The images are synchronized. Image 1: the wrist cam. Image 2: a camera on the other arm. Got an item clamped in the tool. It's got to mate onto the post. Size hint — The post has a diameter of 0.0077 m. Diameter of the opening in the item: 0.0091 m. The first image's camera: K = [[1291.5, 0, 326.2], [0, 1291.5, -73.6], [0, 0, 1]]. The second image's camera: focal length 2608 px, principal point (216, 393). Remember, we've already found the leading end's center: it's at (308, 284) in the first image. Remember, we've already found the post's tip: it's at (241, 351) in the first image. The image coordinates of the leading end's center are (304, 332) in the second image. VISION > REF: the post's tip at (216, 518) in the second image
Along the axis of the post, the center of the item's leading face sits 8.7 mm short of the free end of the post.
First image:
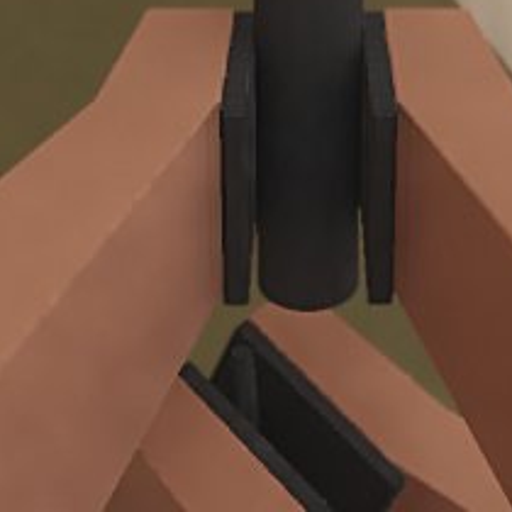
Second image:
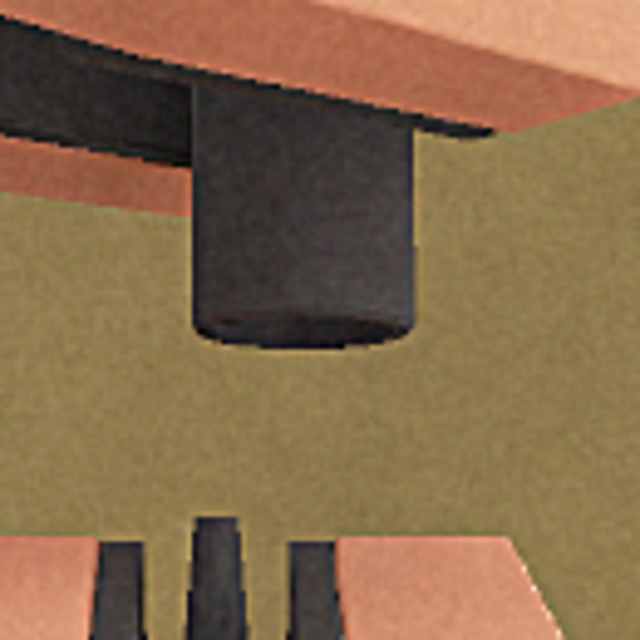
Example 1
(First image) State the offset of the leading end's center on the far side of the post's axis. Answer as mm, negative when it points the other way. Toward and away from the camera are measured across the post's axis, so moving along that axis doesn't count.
-0.4

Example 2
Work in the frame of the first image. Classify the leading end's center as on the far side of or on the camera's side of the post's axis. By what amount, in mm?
Camera's side, 0.4 mm

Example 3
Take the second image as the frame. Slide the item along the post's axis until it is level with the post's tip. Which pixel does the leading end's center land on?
(304, 506)

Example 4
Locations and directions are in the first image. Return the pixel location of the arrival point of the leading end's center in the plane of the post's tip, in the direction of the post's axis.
(308, 352)

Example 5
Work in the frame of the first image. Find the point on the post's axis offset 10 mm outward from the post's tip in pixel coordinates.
(240, 272)

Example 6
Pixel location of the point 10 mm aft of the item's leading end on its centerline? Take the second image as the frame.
(303, 137)

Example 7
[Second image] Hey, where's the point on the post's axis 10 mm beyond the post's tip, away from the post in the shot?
(216, 327)

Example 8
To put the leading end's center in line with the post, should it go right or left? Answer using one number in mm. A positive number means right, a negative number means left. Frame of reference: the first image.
-7.4

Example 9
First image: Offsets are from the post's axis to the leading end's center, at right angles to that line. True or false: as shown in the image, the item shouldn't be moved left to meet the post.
False

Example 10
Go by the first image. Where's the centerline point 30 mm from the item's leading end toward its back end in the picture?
(308, 28)
